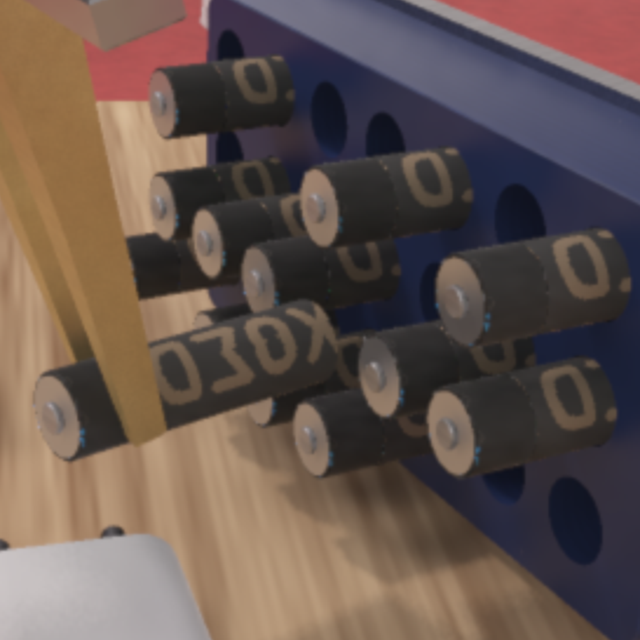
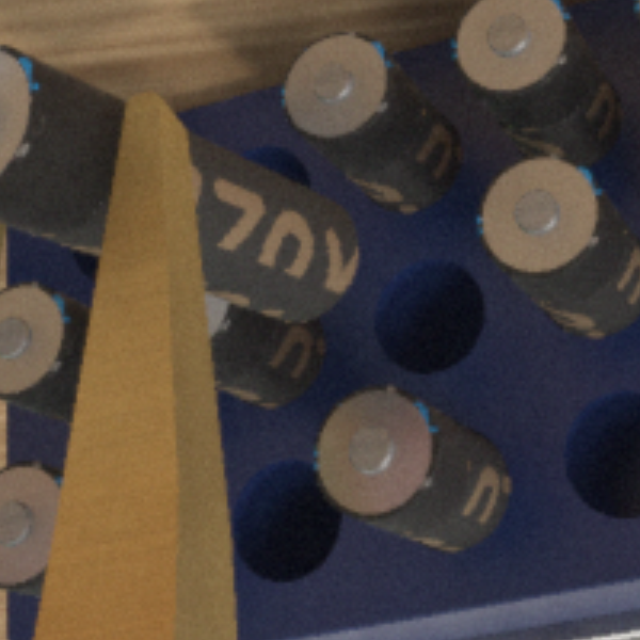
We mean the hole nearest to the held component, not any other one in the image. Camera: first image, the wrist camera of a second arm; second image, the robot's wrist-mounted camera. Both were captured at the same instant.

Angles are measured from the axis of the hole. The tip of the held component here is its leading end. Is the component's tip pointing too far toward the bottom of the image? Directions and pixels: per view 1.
No

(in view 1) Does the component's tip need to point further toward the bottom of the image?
Yes

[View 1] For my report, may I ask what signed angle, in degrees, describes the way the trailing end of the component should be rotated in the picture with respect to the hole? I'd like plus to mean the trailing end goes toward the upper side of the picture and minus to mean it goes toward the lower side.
+5°

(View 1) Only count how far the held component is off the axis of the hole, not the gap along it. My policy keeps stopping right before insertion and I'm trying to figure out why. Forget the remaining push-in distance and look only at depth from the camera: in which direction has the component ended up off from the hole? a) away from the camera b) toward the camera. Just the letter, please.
b

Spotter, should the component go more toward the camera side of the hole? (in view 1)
No

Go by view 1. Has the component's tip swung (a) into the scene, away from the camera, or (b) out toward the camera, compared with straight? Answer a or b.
a

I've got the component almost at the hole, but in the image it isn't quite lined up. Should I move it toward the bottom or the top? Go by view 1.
top

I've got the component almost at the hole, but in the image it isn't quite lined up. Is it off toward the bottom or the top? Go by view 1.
bottom

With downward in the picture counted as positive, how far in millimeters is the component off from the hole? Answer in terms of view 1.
+2.1 mm
